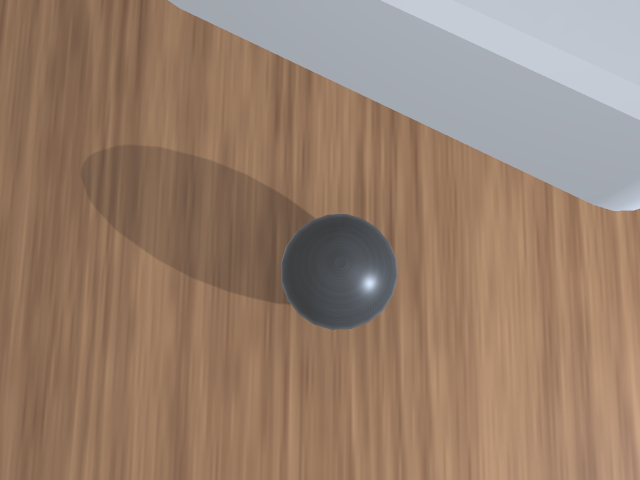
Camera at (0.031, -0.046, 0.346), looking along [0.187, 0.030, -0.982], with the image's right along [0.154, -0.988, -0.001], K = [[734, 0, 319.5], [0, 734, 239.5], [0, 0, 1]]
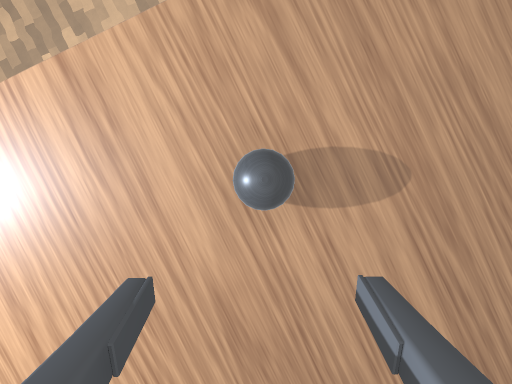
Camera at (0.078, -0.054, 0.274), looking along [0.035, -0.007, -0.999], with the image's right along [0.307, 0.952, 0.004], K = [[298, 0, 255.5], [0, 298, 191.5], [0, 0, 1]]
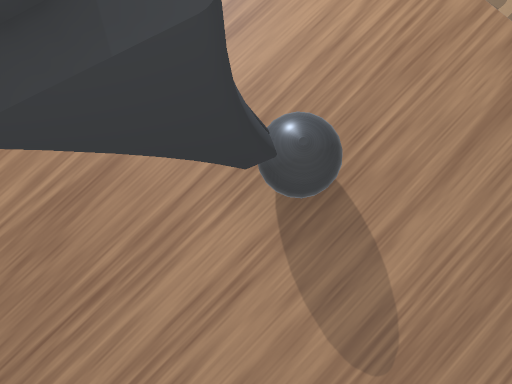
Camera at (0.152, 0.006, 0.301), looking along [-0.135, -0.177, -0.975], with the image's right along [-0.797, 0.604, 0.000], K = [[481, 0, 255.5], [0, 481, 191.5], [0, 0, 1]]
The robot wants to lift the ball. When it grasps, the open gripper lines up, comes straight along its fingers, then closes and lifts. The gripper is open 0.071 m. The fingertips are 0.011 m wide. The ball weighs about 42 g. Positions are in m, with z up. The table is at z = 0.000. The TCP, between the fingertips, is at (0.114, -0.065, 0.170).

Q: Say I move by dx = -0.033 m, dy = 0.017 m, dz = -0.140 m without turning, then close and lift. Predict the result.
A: It's held firmly, and lifts cleanly.

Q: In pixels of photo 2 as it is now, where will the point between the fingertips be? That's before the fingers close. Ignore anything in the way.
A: (262, 182)

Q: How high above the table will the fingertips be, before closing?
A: 0.031 m

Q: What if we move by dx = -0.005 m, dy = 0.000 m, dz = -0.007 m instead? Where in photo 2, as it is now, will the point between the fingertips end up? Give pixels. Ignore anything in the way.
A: (251, 268)

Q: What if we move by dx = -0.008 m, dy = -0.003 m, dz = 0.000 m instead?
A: (240, 268)
